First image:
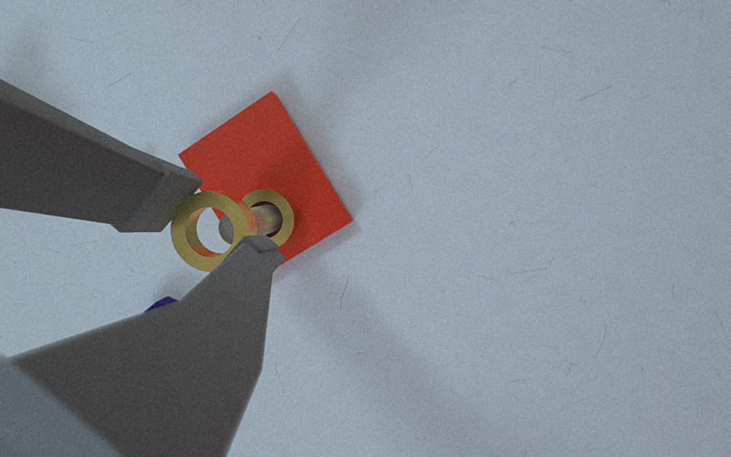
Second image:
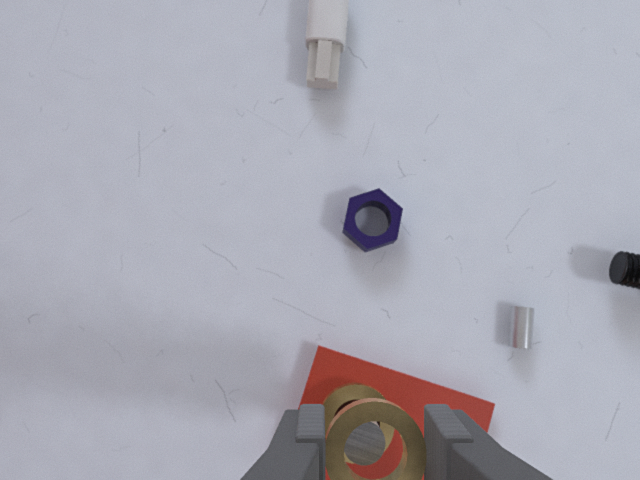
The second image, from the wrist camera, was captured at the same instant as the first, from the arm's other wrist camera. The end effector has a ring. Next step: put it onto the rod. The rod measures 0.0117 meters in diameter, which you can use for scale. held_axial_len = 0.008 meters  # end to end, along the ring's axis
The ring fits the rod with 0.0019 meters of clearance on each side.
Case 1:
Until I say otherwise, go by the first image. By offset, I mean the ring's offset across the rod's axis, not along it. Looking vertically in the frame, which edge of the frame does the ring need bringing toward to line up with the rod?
The bottom edge
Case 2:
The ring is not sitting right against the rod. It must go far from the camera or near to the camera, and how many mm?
Near to the camera, by 1.3 mm.
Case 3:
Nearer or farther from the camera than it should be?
farther
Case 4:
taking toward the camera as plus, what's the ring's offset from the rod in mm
-1.3 mm
